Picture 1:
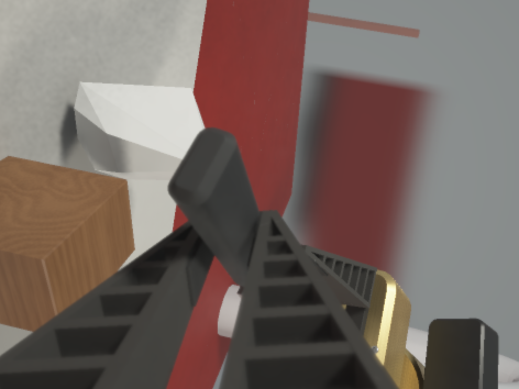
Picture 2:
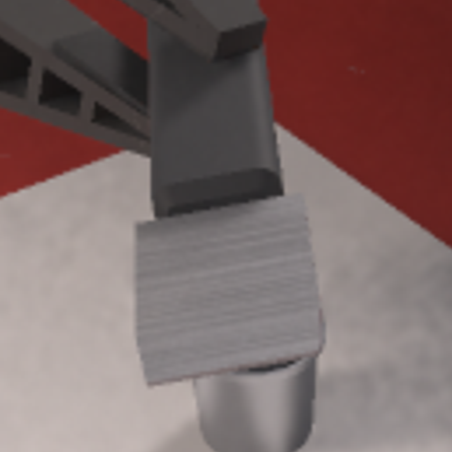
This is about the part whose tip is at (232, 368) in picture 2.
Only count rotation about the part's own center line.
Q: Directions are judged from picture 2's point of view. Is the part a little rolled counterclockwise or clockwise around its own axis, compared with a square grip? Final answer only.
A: counterclockwise
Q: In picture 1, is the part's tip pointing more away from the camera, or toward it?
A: away
